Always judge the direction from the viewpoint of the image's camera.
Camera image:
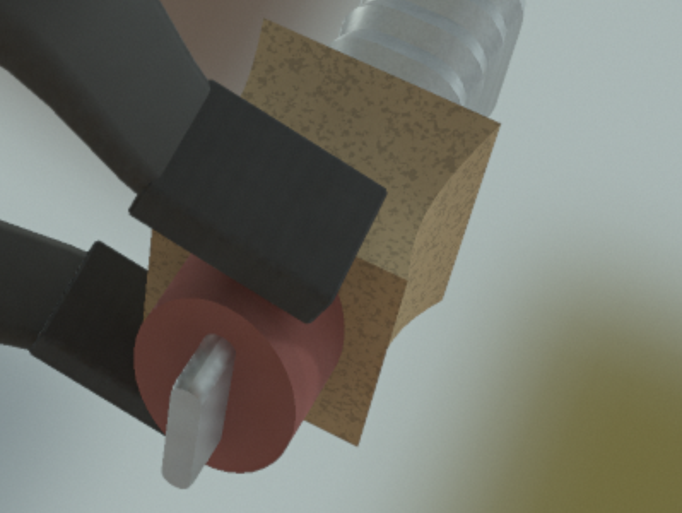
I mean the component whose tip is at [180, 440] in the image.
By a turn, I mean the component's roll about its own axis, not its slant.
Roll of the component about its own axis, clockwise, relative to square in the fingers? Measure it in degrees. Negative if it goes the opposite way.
-18
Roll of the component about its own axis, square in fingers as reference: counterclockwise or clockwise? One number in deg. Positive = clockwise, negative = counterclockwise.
-18
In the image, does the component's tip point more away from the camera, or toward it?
toward
